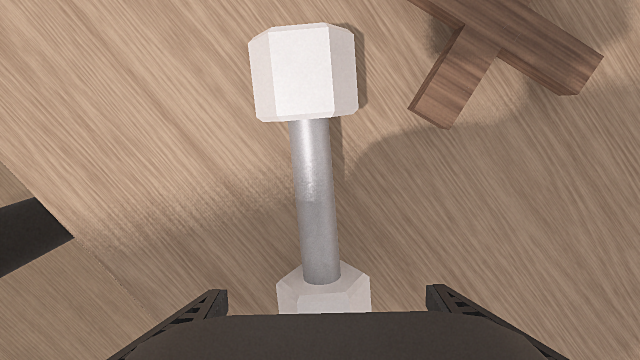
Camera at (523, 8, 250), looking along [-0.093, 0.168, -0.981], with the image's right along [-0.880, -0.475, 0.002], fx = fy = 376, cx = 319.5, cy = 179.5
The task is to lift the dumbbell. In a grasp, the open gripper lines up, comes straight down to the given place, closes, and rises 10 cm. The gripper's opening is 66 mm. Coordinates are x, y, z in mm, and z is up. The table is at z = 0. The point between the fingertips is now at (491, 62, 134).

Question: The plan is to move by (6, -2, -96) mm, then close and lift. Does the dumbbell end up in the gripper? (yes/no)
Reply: no

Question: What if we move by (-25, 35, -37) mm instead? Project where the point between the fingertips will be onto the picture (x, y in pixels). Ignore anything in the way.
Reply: (335, 344)
